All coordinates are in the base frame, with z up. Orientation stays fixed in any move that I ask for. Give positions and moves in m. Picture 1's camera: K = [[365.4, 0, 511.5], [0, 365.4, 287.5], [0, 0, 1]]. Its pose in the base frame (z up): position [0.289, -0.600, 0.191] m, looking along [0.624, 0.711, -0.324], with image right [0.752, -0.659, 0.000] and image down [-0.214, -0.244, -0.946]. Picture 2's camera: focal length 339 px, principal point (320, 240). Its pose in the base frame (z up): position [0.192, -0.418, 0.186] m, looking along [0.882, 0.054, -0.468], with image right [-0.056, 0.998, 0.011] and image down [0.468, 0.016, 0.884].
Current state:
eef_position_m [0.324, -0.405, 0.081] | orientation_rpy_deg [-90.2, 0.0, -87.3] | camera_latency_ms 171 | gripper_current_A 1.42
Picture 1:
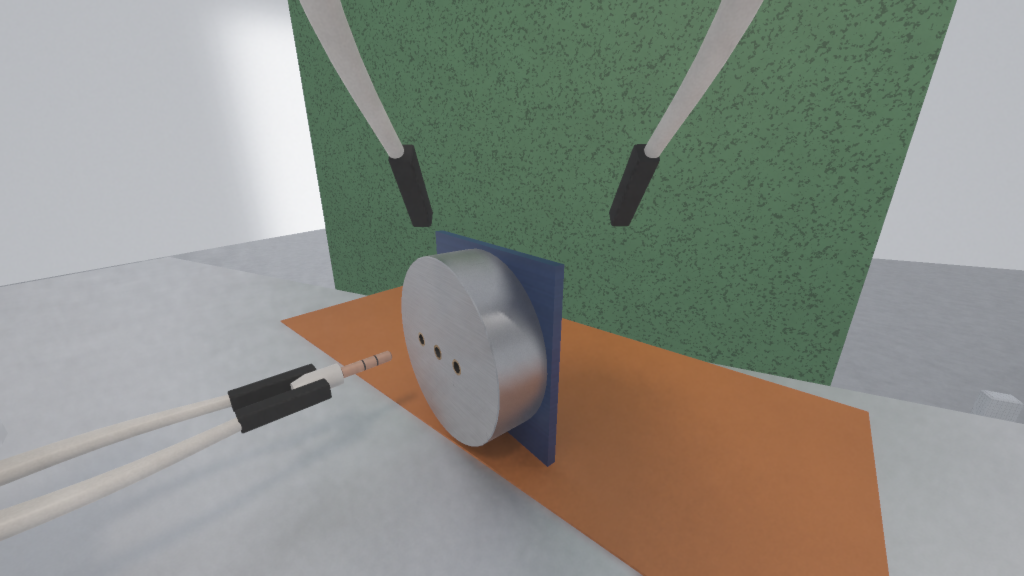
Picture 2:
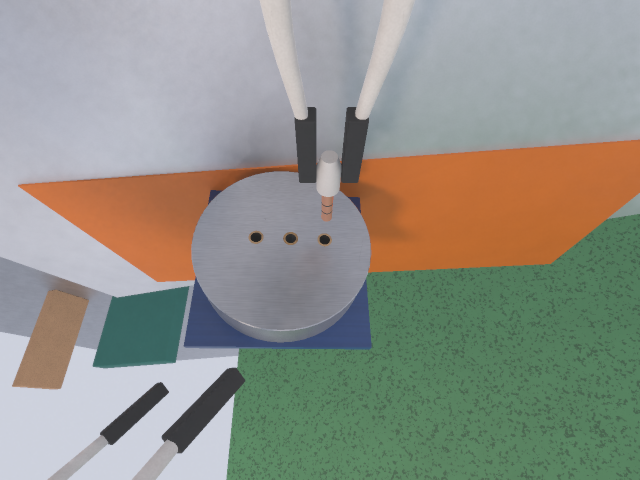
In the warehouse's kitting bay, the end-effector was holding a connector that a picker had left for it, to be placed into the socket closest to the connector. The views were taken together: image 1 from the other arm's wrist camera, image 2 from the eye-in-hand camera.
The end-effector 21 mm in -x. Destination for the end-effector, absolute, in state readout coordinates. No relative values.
[0.303, -0.405, 0.081]

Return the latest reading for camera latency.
171 ms

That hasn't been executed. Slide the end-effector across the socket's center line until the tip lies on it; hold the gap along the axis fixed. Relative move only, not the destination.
[0.000, 0.001, 0.003]
